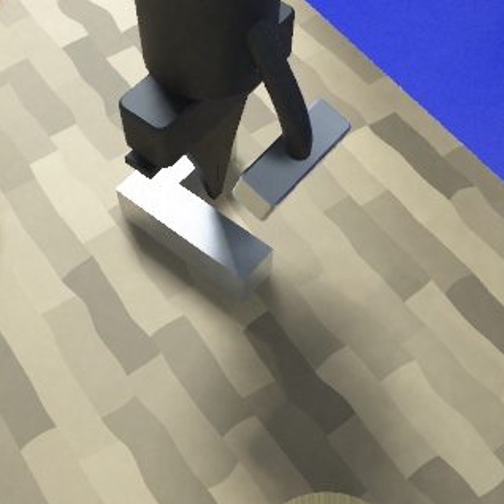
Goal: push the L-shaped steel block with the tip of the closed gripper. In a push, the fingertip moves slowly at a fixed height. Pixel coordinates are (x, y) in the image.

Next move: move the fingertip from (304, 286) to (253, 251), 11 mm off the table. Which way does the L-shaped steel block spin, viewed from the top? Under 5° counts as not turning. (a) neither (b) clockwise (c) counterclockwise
a
